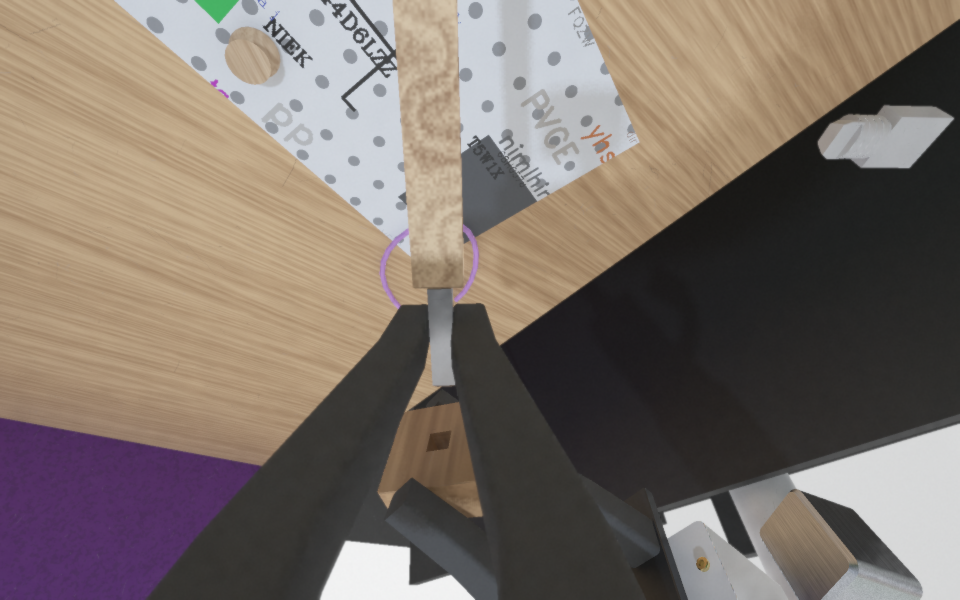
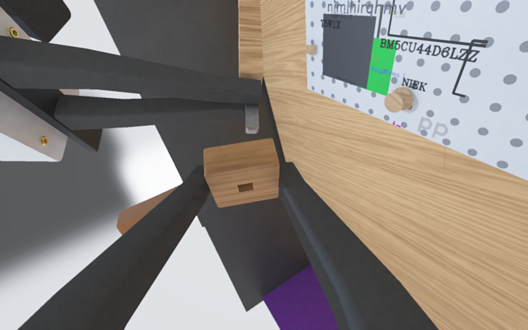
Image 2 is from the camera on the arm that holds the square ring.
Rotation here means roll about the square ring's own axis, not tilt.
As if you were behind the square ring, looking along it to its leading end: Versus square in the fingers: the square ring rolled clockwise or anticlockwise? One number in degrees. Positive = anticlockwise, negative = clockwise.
1
